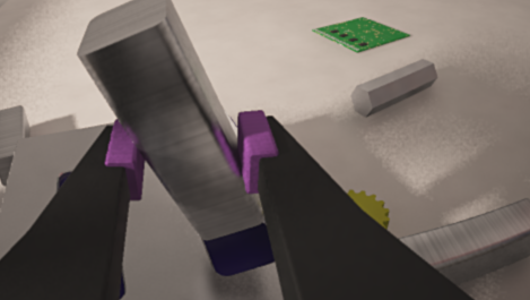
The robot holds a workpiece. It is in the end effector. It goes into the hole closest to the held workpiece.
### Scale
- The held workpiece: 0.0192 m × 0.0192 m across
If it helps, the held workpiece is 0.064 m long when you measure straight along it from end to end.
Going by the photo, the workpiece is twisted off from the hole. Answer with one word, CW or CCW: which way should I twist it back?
CCW
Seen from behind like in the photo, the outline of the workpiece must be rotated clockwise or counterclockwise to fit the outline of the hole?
counterclockwise
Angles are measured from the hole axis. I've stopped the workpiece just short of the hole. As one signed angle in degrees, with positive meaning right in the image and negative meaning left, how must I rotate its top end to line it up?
16°
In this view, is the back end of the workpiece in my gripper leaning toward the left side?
Yes
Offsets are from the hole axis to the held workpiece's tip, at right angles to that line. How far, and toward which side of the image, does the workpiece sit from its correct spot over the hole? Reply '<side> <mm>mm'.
left 3.1mm
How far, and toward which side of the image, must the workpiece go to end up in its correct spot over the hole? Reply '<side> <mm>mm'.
right 3.1mm
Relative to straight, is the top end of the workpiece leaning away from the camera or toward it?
It leans 9 degrees toward the camera.
